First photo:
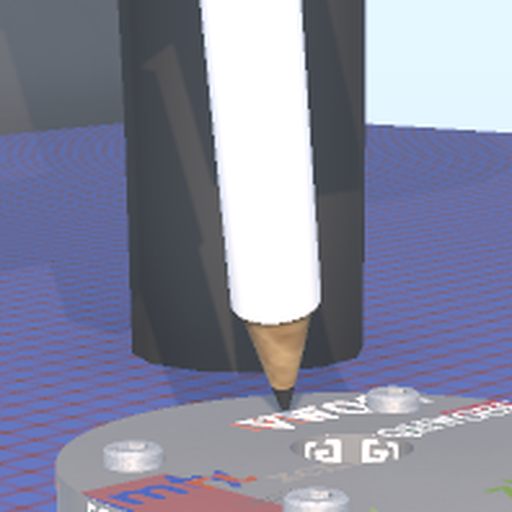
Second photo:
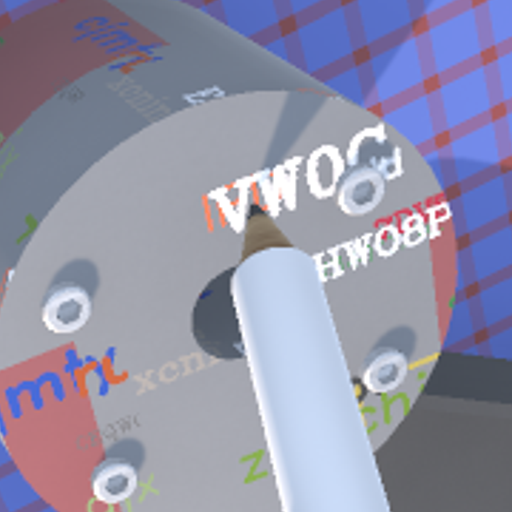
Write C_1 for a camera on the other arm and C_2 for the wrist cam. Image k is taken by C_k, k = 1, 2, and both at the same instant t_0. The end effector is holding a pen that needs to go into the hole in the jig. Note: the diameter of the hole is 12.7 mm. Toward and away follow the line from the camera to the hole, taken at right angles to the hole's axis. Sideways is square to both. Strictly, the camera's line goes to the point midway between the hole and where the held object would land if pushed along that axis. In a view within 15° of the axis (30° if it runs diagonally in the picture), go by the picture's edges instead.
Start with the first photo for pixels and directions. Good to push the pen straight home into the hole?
Not yet. Swing the pen's tail end 4° to the right and 21° away from the viewer, pivoting on its leading end. Shift the pen 7.0 mm to the right and 12.2 mm toward the viewer. Then push it straight in.
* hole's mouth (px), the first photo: [351, 447]
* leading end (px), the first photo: [285, 408]
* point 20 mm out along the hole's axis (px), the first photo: [355, 246]
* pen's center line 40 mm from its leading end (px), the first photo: [254, 46]
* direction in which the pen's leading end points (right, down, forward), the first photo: [0.10, 0.74, 0.67]
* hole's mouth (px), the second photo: [240, 312]
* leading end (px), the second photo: [254, 206]
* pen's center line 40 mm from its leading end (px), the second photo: [322, 460]
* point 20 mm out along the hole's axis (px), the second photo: [317, 387]
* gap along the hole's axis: 1.3 mm
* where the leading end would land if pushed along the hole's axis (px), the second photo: [249, 202]
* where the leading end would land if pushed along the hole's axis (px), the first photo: [285, 420]
